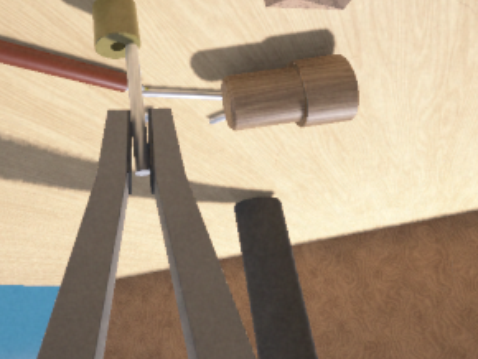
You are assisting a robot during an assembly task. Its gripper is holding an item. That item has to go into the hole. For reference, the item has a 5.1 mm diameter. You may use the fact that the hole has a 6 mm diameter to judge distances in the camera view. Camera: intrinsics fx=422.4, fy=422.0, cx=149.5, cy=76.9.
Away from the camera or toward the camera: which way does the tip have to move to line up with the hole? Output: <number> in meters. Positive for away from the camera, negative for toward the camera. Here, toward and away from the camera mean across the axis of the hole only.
+0.0011

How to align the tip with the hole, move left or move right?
left
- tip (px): (130, 44)
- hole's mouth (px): (117, 46)
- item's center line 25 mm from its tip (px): (136, 100)
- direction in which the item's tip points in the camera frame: [-0.10, -0.85, 0.52]
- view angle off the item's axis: 54°

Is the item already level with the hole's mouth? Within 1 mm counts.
yes
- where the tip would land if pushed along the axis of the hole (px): (130, 43)
